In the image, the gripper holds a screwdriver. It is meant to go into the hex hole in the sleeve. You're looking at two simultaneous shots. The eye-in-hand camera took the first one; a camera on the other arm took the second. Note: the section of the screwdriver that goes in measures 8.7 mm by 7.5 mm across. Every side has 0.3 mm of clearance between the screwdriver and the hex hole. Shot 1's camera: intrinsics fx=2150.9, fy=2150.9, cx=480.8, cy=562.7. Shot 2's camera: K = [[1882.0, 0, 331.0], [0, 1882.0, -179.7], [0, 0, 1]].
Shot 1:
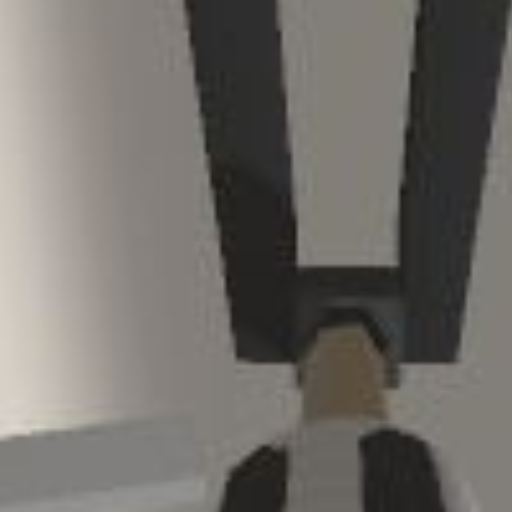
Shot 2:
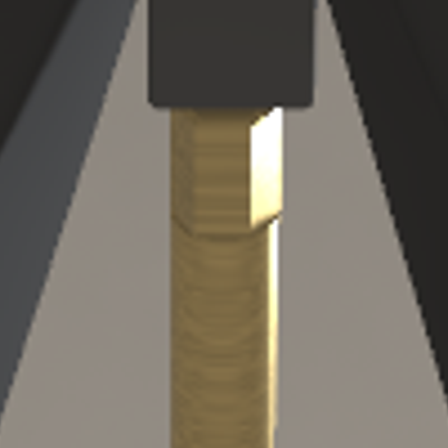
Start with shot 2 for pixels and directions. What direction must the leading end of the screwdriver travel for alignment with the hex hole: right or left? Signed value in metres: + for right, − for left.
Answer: 0.0004
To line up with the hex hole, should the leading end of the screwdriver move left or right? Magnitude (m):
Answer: Right, 0.0004 m
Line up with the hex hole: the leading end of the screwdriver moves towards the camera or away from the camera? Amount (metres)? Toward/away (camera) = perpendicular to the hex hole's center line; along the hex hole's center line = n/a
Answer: Towards, 0.0013 m
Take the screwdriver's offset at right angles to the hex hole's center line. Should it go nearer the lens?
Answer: Yes
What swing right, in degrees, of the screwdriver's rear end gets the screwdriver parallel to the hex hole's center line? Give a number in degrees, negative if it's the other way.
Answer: 0.0
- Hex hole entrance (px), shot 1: (347, 343)
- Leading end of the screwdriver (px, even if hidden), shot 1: (343, 358)
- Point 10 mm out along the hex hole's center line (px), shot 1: (348, 359)
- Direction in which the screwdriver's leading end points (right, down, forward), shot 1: [-0.06, -0.28, 0.96]
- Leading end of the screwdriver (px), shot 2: (225, 97)
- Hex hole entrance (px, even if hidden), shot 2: (231, 76)
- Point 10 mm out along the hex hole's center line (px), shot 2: (230, 190)
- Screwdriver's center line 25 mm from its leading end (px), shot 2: (222, 368)
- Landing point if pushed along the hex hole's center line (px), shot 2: (225, 68)
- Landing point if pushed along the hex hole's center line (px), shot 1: (343, 354)
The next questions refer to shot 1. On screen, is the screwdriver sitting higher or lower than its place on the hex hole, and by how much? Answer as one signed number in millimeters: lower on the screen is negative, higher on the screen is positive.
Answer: -1.3 mm
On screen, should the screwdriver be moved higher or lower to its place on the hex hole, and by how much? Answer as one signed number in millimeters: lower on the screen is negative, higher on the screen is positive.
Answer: +1.3 mm
